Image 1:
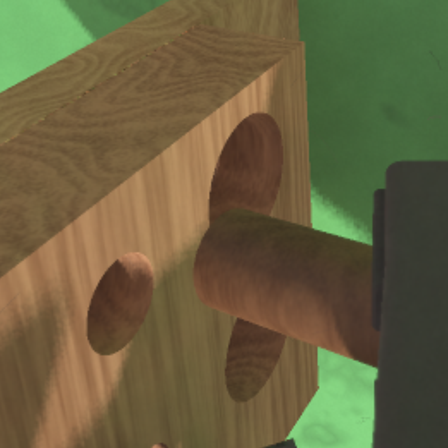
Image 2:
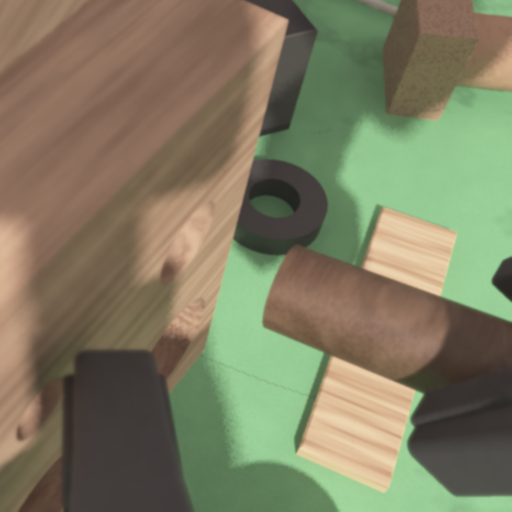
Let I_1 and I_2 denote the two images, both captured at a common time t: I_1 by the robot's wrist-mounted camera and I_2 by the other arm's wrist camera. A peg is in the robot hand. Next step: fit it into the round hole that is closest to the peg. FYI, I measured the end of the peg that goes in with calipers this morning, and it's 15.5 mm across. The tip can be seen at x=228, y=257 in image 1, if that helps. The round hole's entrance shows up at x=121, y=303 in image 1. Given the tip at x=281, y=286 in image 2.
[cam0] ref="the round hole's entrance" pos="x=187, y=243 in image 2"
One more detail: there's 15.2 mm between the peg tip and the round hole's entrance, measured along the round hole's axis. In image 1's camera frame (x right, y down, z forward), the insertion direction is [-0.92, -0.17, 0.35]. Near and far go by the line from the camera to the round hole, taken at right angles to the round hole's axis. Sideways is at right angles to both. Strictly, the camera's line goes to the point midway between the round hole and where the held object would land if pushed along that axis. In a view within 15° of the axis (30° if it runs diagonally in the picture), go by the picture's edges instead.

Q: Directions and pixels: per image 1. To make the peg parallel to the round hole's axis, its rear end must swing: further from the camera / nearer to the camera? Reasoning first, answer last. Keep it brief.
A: If it were straight, the peg would be seen about 62° from end-on
It's seen about 52° from end-on
Its rear end leans 62 - 52 = 10° nearer to the camera, so its tip points further from the camera
Answer: Further
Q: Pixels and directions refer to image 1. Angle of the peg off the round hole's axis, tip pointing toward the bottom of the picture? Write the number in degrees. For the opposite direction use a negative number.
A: -2
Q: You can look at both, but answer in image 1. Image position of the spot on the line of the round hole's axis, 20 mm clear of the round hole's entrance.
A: x=231, y=338
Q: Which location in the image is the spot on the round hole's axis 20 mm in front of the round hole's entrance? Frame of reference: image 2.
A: x=293, y=306
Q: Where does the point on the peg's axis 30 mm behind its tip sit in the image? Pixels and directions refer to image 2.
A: x=462, y=356
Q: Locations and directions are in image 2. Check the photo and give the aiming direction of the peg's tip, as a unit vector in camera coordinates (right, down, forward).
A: [-0.83, -0.34, 0.45]
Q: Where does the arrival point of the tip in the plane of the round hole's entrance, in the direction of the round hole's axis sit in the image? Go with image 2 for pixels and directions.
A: x=207, y=242
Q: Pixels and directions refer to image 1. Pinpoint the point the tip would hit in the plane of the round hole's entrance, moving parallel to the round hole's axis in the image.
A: x=147, y=235
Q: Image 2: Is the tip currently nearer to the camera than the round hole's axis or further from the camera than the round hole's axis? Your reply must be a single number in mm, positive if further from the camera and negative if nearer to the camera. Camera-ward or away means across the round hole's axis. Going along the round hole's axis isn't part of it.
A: +10.9
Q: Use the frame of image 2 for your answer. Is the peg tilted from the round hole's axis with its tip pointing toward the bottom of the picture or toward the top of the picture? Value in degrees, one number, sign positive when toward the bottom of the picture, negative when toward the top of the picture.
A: +9
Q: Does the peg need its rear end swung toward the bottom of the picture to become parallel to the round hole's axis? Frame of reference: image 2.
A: Yes
